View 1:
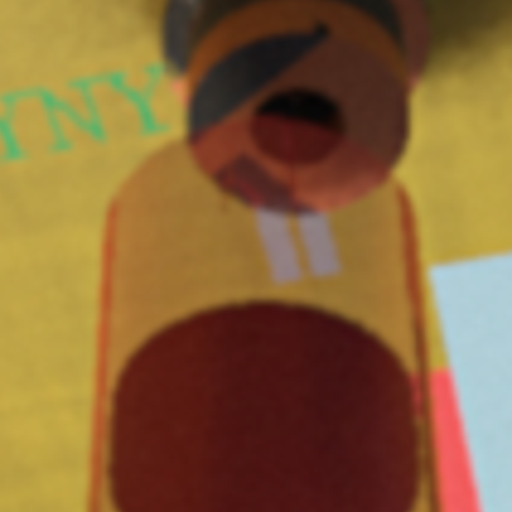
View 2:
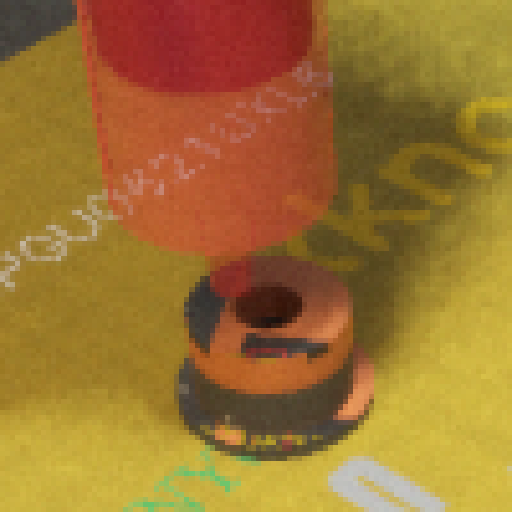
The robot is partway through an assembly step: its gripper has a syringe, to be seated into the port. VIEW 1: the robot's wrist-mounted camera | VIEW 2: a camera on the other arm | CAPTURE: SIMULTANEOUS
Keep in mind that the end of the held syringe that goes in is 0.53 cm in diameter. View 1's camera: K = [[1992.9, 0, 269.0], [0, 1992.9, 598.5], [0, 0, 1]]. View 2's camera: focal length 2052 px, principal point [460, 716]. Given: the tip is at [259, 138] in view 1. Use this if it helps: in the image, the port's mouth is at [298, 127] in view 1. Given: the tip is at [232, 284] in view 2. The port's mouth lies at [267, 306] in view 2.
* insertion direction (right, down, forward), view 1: [-0.01, -0.78, 0.63]
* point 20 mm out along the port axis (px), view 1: [304, 309]
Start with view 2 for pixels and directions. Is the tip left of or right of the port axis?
left
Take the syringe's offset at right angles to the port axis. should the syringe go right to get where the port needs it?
yes
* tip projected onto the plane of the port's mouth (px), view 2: [235, 310]
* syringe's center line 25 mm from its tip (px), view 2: [208, 65]
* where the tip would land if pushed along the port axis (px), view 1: [259, 111]
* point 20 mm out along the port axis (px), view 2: [251, 138]
